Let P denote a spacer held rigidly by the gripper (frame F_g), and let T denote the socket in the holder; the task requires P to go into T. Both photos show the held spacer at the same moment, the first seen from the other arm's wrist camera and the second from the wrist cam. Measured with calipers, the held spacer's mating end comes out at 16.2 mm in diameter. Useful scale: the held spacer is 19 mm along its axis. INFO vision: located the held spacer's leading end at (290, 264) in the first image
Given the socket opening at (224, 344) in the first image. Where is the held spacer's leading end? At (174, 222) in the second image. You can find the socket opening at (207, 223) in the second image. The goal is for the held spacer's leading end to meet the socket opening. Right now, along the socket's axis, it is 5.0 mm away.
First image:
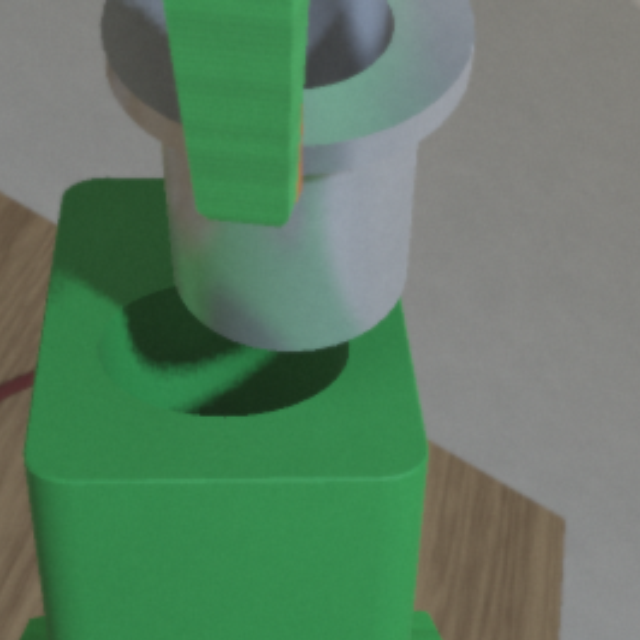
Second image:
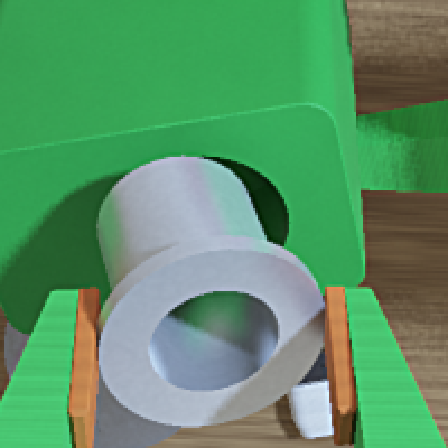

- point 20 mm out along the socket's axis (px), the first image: (218, 60)
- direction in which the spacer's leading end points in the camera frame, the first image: [-0.02, 0.53, 0.85]
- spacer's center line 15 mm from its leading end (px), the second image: (205, 315)
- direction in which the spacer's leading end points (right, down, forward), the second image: [-0.26, -0.66, 0.71]
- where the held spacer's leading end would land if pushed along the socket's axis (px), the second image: (177, 192)
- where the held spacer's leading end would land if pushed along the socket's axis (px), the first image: (289, 328)
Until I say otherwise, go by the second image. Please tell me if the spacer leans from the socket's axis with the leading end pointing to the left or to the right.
left
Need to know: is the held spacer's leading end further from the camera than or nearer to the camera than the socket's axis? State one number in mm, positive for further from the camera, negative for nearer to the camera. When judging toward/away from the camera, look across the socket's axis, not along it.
-3.8
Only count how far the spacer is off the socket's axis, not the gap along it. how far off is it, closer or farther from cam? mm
closer, 3.8 mm
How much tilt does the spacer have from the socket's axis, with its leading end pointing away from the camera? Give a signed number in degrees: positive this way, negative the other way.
+3
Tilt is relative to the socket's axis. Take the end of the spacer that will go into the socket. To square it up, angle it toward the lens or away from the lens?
Toward the lens
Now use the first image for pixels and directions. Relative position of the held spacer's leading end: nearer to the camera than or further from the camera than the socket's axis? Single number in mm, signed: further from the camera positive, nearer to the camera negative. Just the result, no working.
+2.3
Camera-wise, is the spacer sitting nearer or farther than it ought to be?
farther
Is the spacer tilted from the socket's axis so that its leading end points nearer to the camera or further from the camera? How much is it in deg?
further, 15°
